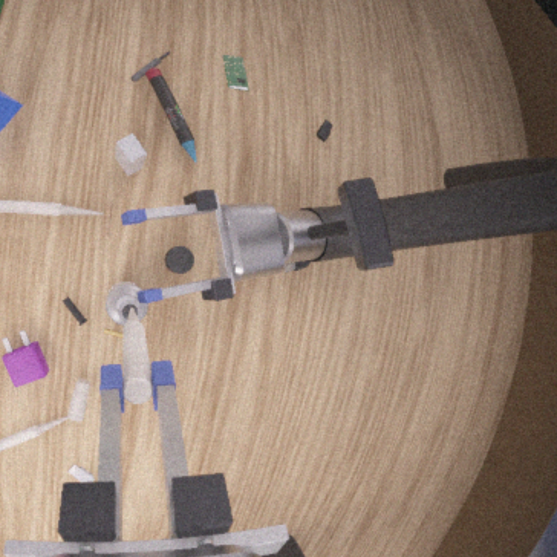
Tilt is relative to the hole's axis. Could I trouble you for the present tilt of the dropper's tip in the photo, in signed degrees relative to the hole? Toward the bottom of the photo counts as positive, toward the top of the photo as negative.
-11°
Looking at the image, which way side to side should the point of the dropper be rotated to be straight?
Left
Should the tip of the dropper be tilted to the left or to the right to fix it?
The tip should be tilted to the left.
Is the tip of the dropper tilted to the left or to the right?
The tip is tilted to the right.
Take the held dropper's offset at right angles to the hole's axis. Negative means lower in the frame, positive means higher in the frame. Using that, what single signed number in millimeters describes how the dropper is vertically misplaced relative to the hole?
+4.1 mm
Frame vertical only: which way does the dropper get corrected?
Toward the bottom
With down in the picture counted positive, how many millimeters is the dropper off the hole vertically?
-4.1 mm
